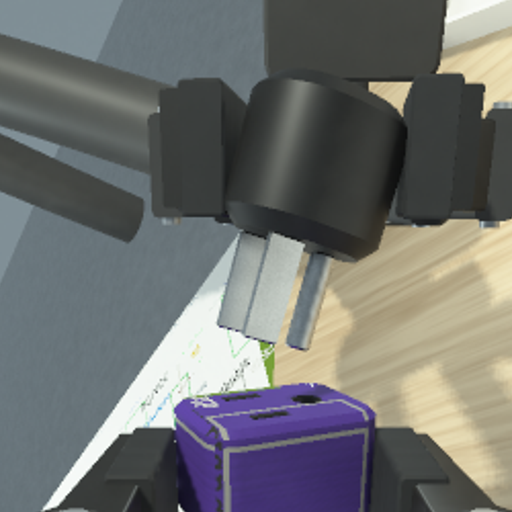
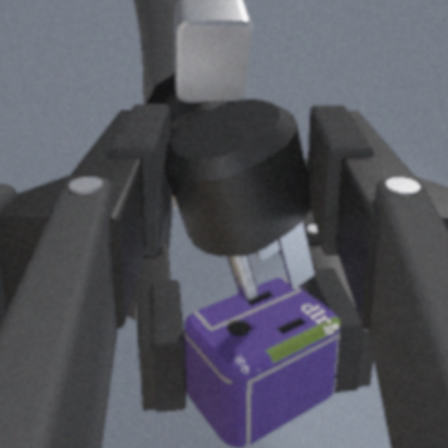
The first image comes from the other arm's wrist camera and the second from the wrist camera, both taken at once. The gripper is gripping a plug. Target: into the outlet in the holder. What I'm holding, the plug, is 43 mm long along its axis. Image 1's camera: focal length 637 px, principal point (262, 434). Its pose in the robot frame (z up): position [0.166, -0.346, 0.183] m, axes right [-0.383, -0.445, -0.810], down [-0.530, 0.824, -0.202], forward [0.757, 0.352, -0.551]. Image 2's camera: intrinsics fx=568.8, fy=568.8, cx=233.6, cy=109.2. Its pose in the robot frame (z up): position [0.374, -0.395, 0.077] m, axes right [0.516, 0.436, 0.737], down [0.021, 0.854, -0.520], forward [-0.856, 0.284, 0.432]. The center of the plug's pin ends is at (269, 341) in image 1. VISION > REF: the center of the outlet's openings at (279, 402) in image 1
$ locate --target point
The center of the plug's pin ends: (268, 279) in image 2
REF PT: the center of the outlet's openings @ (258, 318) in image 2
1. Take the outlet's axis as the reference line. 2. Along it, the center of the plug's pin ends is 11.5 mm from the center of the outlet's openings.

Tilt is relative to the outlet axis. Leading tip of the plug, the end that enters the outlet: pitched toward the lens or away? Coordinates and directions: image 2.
Away
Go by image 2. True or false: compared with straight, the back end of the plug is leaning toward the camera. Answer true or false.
true
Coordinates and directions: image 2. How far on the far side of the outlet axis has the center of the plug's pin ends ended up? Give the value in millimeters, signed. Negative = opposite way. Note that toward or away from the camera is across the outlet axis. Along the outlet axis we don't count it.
-0.2
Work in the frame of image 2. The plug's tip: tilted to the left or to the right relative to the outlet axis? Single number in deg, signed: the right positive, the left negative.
+13
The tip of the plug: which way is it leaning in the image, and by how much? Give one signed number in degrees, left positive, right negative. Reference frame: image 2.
-13°
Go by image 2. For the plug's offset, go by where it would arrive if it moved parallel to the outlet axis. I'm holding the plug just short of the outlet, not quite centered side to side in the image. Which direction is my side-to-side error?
Rightward.
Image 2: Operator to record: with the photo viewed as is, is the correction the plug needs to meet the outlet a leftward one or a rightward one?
Leftward
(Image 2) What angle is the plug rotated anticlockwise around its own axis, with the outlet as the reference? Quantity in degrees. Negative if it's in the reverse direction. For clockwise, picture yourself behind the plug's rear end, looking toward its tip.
-2
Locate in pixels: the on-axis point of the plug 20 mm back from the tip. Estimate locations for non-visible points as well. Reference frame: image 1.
(299, 233)
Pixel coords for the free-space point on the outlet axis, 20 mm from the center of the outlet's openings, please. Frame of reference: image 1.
(281, 295)
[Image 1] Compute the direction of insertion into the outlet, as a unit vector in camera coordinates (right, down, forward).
[-0.01, 0.94, 0.33]
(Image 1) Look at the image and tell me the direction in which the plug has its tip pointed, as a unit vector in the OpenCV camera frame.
[-0.27, 0.95, 0.18]
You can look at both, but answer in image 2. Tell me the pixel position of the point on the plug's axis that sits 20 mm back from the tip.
(250, 214)
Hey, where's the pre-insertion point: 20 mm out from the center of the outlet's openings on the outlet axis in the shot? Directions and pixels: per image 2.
(260, 247)
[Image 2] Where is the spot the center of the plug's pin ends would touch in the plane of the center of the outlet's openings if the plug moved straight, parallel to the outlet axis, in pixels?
(267, 319)
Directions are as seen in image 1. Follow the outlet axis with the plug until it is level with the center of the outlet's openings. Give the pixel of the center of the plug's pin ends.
(268, 401)
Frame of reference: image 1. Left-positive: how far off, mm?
2.1 mm
